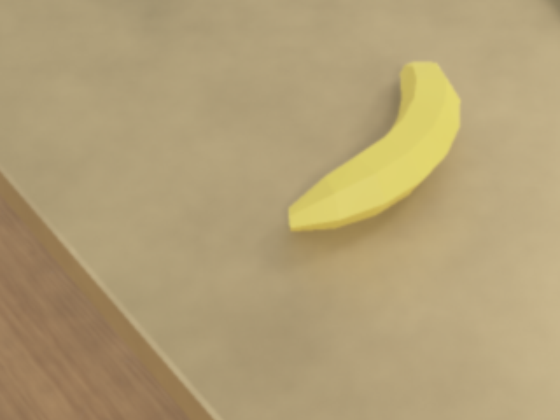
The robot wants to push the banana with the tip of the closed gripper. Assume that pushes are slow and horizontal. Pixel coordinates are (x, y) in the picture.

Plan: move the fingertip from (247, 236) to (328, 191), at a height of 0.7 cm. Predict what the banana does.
It slides along with almost no turn.
